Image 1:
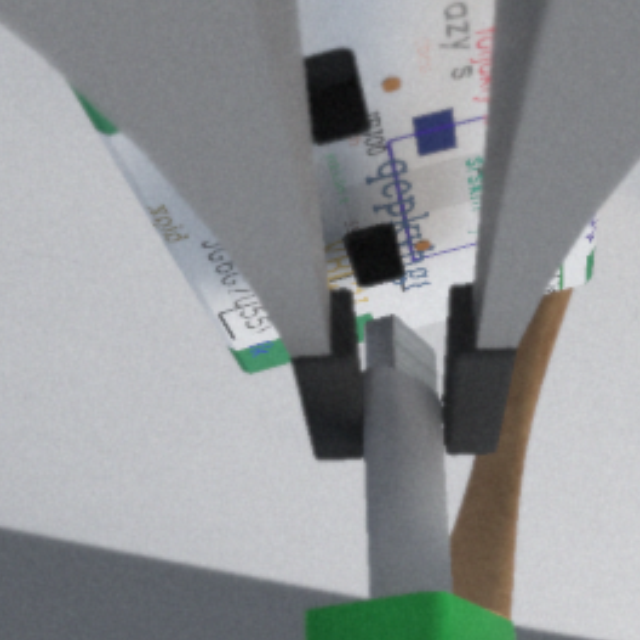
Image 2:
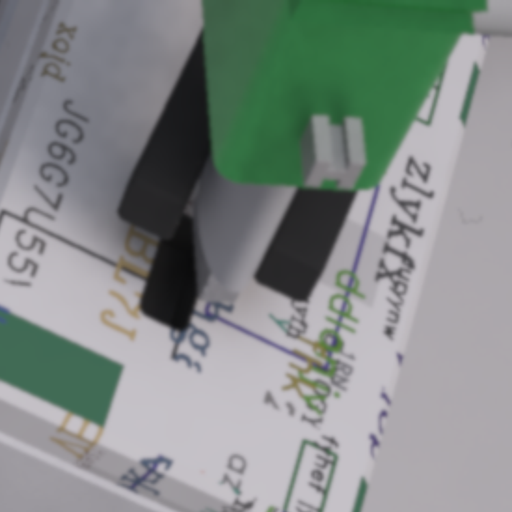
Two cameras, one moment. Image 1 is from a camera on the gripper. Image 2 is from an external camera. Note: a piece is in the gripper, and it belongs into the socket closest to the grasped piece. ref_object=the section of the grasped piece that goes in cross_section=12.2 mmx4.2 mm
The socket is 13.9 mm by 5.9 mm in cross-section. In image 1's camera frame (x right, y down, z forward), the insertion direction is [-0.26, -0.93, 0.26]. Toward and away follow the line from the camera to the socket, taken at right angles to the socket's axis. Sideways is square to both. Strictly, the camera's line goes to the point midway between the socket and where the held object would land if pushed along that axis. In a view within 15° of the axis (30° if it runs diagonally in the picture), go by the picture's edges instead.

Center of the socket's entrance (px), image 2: [178, 270]
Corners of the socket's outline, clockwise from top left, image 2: [171, 209], [216, 231], [184, 333], [138, 311]
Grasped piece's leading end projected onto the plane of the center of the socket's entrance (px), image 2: [176, 290]
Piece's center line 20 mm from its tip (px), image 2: [256, 160]
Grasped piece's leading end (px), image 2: [213, 254]
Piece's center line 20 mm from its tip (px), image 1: [407, 491]
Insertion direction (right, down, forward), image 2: [-0.43, 0.30, 0.85]
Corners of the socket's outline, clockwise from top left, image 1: [343, 234], [391, 221], [404, 277], [360, 289]
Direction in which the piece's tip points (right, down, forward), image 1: [-0.06, -0.96, 0.27]
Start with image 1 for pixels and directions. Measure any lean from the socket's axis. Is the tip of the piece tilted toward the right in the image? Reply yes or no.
yes
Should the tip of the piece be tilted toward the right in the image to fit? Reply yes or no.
no
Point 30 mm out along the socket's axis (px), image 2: [291, 157]
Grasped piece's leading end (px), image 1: [400, 336]
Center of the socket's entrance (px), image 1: [375, 256]
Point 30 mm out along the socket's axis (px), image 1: [434, 477]
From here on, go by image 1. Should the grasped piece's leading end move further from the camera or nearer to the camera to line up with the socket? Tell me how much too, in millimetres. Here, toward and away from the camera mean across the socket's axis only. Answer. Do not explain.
2.5 mm nearer
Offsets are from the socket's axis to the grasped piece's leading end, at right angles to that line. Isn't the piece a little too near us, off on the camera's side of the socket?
No
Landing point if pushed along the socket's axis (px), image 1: [381, 265]
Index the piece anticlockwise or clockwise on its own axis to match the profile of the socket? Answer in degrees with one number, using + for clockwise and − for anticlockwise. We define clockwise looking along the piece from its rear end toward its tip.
19
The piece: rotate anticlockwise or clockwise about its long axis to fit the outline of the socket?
Clockwise
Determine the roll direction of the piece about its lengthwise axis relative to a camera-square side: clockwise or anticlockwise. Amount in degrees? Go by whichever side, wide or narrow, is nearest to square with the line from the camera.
25° anticlockwise
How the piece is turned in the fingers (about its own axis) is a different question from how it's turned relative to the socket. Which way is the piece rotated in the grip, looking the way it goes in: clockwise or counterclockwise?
counterclockwise
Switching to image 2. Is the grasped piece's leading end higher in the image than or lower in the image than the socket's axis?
Lower
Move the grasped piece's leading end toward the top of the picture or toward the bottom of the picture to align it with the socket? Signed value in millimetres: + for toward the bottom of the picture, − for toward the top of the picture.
-1.4
